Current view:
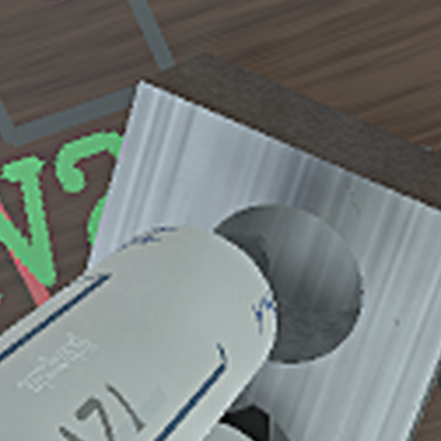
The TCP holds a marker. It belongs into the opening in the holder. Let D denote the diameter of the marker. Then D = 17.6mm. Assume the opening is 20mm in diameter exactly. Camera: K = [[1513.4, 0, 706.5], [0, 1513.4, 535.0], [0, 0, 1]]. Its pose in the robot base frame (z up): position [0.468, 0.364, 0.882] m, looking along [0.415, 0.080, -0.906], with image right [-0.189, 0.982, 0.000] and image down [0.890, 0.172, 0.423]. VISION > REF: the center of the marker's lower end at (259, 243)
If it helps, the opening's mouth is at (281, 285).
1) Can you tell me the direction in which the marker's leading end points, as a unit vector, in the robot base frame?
[0.00, -0.01, -1.00]
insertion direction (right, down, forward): [0.00, -0.42, 0.91]
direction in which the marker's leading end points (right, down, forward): [-0.01, -0.42, 0.91]
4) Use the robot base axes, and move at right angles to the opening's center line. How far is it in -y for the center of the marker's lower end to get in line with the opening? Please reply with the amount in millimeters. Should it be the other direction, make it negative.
-1.8
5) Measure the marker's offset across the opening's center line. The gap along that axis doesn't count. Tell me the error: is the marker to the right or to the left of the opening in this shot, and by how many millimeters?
To the left, 0.7 millimeters
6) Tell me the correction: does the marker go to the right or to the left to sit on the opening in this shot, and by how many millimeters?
To the right, 0.7 millimeters
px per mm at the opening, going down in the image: 8.0
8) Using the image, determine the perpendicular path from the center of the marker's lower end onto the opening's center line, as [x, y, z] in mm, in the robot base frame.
[6.1, 1.8, 0.0]
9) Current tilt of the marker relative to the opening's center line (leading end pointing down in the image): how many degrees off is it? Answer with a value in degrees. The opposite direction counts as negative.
0
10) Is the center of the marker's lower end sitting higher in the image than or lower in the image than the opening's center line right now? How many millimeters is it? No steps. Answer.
higher, 6.3 mm
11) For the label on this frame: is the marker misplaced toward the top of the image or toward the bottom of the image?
Top
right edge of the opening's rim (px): (362, 285)
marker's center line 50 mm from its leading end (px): (113, 384)
